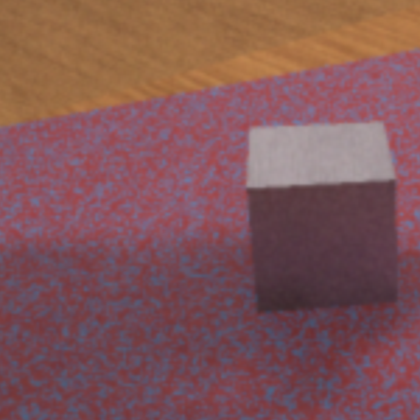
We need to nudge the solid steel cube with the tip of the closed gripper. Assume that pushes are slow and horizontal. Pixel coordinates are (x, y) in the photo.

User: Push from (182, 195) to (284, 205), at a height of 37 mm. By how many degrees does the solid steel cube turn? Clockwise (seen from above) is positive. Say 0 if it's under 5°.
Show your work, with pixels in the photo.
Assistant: In the photo, it goes mostly right.
The center of mass is at (322, 213). Projected to the push's height, it's at (320, 174).
The push's line passes below the center of mass.
Pushing right, below the center of mass, turns it counterclockwise.
Answer: -19
